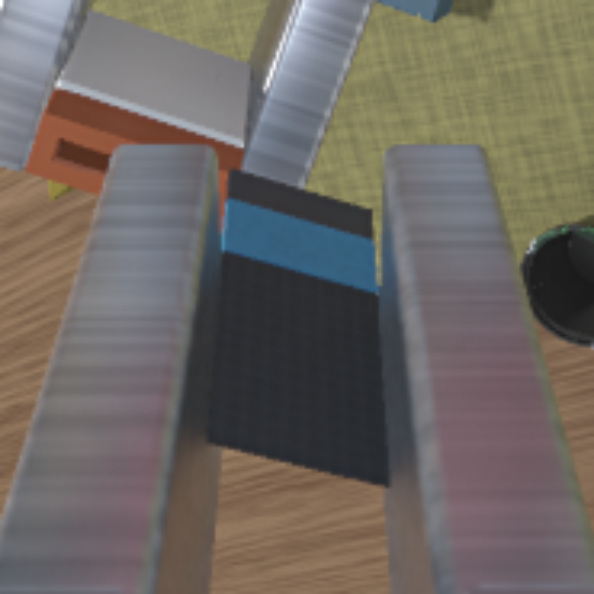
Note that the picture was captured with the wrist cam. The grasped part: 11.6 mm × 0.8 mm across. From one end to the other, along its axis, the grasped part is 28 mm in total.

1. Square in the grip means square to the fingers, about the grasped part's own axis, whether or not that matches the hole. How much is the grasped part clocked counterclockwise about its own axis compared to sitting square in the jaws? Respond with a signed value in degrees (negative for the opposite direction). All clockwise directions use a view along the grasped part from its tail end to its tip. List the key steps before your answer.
Across its tip, its midline runs from x=229, y=171 to x=369, y=213
Square in the fingers, that would run from x=225, y=192 to x=375, y=192
So it's rolled about 20° clockwise
Answer: -20

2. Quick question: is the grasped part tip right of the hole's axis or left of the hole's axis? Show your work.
Tip at x=300, y=192, hole at x=133, y=174
Gap along the axis ≈ 4.5 mm
Pushed straight in, it lands at x=300, y=165
Its miss has a component of 164.1 px right
Scale that way ≈ 12.42 px/mm
Offset = 164.1 / 12.42 = 13.2 mm
Answer: Right

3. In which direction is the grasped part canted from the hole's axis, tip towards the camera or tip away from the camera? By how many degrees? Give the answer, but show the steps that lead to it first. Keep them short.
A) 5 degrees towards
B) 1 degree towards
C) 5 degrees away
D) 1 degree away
If it were straight, the grasped part would be seen about 30° from end-on
It's seen about 35° from end-on
Its tail end leans 35 - 30 = 5° away from the camera, so its tip points towards the camera
Answer: A

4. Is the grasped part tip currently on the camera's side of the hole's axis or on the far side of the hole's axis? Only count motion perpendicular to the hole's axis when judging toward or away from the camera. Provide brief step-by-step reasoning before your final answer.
Tip at x=300, y=192, hole at x=133, y=174
Gap along the axis ≈ 4.5 mm
Pushed straight in, it lands at x=300, y=165
Its miss has a component of 32.0 px towards the camera
Scale that way ≈ 10.84 px/mm
Offset = 32.0 / 10.84 = 3.0 mm
Answer: Camera's side

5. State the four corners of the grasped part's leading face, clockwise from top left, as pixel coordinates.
x=230, y=167, x=371, y=209, x=368, y=216, x=227, y=175

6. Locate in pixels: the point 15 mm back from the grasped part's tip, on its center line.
x=300, y=321

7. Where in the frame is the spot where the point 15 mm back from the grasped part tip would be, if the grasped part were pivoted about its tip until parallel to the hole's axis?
x=299, y=303

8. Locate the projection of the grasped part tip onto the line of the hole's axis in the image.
x=126, y=202
